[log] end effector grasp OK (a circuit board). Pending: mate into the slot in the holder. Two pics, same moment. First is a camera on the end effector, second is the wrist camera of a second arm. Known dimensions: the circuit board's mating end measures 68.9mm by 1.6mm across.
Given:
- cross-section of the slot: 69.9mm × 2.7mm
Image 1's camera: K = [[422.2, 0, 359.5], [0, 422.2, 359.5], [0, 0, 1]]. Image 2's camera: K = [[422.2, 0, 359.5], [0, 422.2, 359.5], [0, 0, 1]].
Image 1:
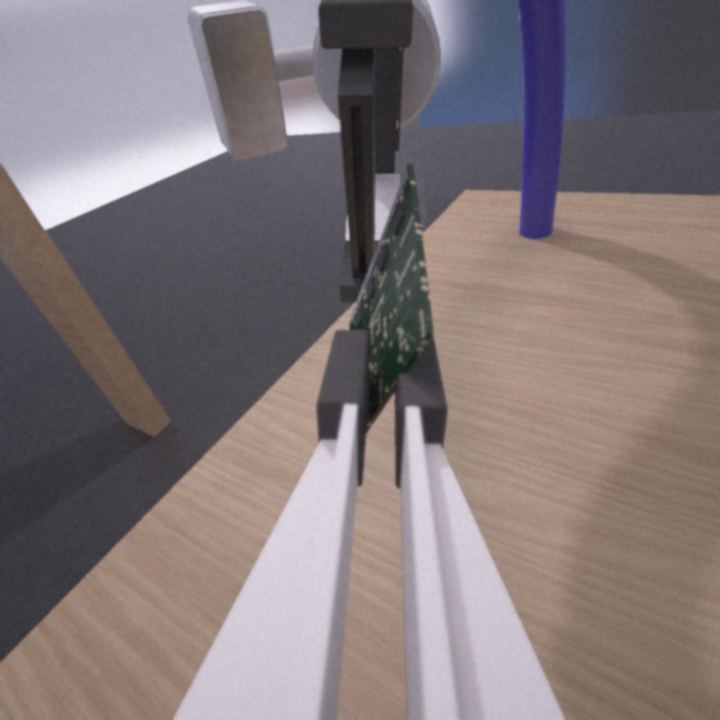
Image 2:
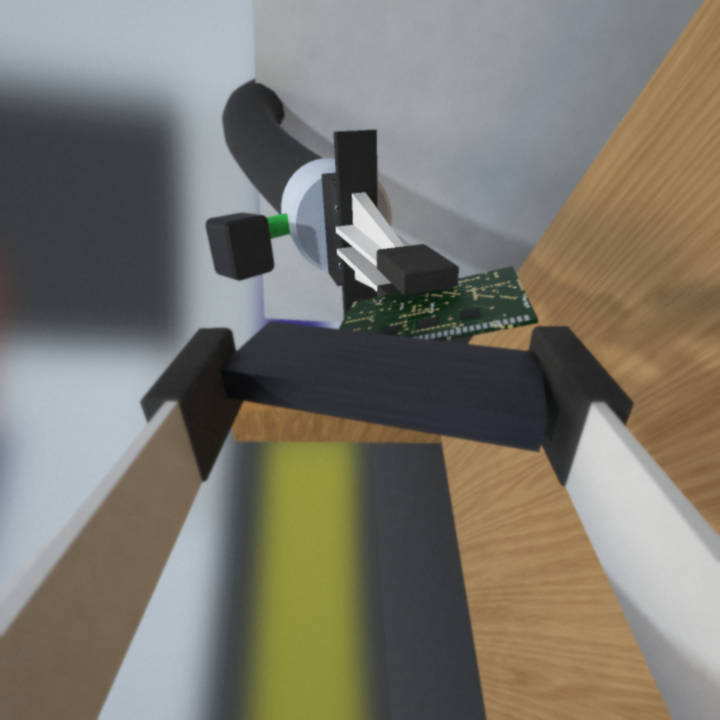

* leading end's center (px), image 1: (375, 258)
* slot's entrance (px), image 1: (360, 210)
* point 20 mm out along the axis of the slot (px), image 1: (357, 257)
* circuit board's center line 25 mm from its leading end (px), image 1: (376, 318)
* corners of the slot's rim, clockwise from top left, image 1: (350, 108), (360, 108), (366, 274), (359, 274)
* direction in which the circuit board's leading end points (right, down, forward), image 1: [0.00, -0.84, 0.54]
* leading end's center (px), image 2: (422, 343)
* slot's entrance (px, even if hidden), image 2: (392, 349)
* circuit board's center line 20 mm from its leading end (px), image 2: (425, 318)
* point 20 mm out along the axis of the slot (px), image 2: (407, 319)
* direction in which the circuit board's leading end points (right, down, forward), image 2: [-0.18, 0.47, -0.86]
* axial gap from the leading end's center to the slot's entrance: 15.2 mm
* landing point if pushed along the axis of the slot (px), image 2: (413, 367)
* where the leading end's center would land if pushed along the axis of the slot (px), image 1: (376, 223)

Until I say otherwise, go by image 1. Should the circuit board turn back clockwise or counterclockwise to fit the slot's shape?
counterclockwise

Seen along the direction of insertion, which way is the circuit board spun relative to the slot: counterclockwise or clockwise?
It's spun clockwise.

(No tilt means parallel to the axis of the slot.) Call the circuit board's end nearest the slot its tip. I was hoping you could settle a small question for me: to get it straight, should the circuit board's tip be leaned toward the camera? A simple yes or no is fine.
Yes

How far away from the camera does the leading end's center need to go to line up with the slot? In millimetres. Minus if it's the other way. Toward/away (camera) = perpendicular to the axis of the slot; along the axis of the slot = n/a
-5.7

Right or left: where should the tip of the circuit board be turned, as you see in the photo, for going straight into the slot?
right

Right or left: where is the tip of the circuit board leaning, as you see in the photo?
left

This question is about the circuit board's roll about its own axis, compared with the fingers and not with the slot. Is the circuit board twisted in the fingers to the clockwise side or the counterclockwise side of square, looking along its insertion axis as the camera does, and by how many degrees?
the clockwise side, 16 degrees

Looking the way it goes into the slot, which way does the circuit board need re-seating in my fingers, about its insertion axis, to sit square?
Counterclockwise

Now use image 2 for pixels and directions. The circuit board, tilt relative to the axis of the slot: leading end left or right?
right

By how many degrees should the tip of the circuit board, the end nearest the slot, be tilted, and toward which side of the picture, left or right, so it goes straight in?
6° to the left
